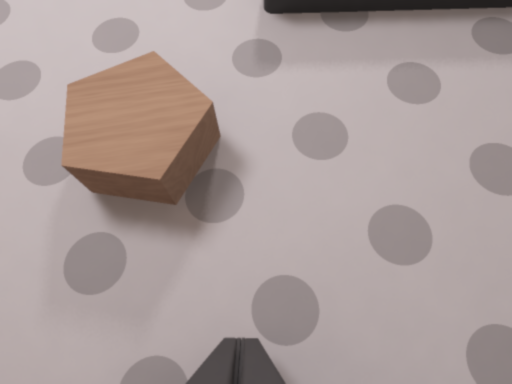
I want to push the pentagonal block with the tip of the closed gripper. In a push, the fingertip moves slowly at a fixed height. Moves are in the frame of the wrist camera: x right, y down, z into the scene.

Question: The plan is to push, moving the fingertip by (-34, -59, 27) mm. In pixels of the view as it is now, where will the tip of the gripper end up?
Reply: (162, 177)

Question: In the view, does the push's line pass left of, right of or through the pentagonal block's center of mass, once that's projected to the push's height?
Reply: Through it

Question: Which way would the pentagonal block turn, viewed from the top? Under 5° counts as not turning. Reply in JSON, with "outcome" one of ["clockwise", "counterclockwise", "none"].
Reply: {"outcome": "none"}
